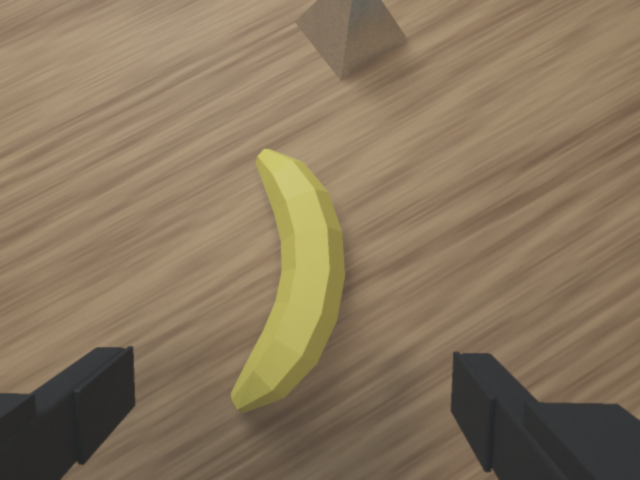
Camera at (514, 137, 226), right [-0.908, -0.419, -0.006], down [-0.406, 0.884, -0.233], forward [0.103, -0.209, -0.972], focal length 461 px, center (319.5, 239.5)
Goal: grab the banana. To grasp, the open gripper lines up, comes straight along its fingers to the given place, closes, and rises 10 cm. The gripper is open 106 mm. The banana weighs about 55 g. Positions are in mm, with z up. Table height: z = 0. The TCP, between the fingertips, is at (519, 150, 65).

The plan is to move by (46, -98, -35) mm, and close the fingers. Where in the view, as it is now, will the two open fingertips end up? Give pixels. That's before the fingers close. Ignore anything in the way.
(185, 129) and (414, 132)

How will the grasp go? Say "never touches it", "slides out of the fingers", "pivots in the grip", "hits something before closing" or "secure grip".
never touches it

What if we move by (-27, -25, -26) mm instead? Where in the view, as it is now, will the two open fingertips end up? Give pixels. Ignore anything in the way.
(251, 342) and (520, 346)

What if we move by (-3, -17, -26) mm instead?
(189, 334) and (456, 339)
